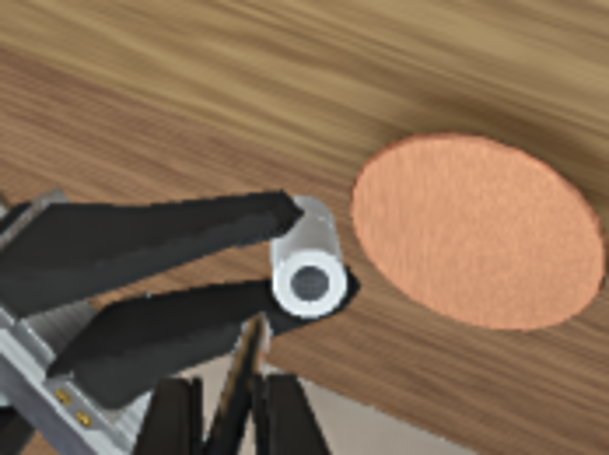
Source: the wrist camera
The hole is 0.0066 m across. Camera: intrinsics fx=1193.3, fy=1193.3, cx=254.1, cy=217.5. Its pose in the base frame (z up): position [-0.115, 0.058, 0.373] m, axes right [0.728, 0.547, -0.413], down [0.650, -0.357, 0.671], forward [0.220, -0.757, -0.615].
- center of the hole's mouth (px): [309, 283]
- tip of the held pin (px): [261, 314]
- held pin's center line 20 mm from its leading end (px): [244, 373]
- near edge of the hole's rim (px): [308, 265]
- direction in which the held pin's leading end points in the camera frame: [0.12, -0.32, 0.94]
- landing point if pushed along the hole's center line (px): [259, 255]
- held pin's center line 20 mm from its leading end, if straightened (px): [263, 373]

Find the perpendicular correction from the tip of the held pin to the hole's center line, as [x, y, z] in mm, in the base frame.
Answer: [9.7, 1.7, -1.3]

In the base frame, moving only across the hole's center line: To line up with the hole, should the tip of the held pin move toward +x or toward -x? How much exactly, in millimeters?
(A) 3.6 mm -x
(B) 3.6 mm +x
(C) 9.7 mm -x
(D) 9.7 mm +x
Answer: D

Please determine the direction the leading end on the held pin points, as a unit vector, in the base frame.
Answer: [0.09, -0.53, -0.84]

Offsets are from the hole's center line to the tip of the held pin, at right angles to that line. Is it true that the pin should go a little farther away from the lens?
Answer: Yes

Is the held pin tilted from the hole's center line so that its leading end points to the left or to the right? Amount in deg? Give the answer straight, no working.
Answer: 7 degrees right

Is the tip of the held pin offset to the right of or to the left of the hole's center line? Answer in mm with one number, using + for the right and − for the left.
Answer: -8.1

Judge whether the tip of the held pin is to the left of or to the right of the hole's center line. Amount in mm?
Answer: 8.1 mm left
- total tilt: 7 degrees
